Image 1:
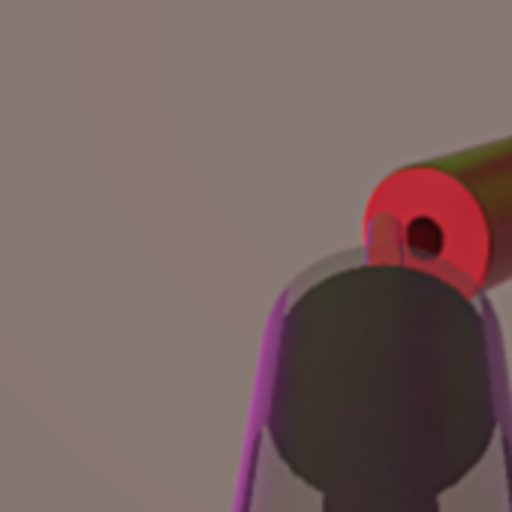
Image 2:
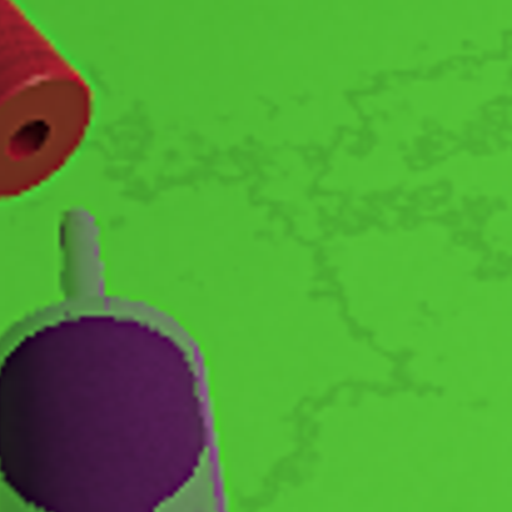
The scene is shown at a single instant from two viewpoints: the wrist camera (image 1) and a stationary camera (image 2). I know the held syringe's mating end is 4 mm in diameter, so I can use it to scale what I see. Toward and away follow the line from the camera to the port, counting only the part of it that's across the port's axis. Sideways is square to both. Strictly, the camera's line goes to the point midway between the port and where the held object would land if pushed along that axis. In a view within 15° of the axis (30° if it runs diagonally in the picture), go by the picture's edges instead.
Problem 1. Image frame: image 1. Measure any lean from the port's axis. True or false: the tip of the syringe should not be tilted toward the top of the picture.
True
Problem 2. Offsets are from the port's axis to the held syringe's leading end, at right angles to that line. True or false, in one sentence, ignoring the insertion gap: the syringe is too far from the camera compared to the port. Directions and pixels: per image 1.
False, it is not too far from the camera.
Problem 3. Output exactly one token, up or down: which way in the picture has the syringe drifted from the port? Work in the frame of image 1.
up
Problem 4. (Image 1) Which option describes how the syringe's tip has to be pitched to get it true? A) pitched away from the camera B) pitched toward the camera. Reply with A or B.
B
